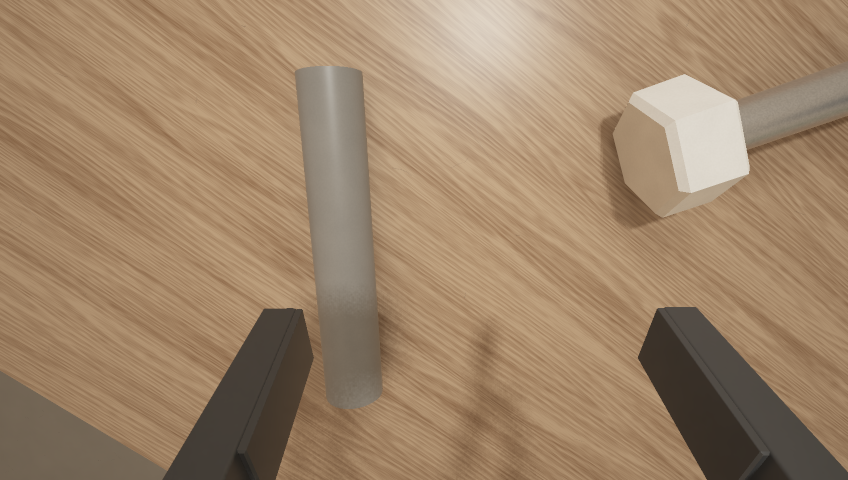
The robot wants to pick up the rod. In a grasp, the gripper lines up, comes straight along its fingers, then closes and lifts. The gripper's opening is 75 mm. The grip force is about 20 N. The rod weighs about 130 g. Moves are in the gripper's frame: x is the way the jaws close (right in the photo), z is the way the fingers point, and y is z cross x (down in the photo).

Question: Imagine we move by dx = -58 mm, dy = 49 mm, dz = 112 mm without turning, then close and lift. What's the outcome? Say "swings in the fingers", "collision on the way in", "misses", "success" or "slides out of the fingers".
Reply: success

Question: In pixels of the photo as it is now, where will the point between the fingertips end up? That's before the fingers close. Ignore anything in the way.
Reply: (340, 246)

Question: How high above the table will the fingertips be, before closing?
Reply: 20 mm
